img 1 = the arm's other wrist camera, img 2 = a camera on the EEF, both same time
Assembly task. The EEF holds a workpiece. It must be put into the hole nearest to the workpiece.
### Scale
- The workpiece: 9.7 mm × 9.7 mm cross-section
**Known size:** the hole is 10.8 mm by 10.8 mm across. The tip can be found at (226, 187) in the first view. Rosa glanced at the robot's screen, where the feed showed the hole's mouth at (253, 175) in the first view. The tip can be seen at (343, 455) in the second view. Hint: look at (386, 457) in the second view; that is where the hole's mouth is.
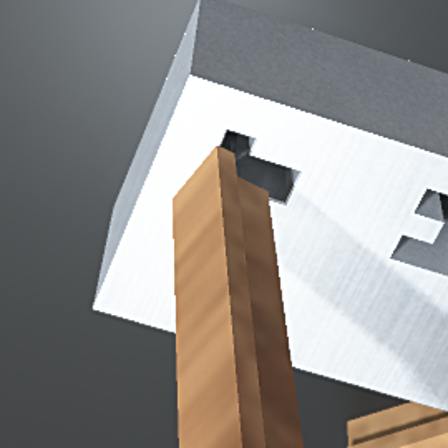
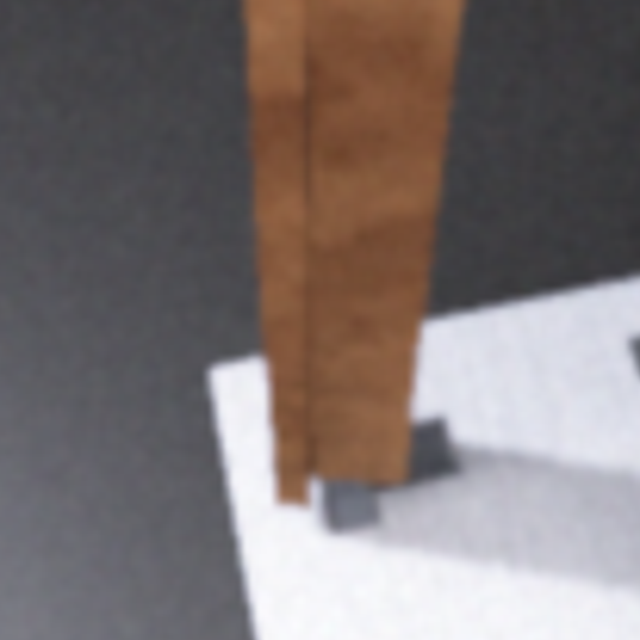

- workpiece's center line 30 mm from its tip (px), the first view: (245, 396)
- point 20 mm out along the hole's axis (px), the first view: (247, 296)
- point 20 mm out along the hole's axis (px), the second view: (363, 328)
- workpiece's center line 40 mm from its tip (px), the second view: (355, 110)
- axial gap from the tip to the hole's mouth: 3.1 mm
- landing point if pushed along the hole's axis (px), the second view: (347, 472)
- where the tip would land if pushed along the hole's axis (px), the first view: (227, 171)
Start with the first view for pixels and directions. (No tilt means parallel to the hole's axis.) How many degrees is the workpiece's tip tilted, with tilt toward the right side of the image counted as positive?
-6.6°
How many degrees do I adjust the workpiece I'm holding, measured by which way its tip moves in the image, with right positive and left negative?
6.6°
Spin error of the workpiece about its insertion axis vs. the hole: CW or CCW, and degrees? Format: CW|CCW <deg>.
CW 15.2
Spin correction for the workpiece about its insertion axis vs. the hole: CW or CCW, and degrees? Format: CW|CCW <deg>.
CCW 15.2
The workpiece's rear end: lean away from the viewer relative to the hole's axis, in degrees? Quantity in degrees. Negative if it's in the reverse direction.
1.6
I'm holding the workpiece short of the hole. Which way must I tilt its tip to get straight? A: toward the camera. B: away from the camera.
B
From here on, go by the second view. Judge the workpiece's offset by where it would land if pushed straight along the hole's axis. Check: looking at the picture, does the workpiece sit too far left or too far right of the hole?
Too far left
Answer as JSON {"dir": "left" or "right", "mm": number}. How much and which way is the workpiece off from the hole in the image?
{"dir": "left", "mm": 3.2}
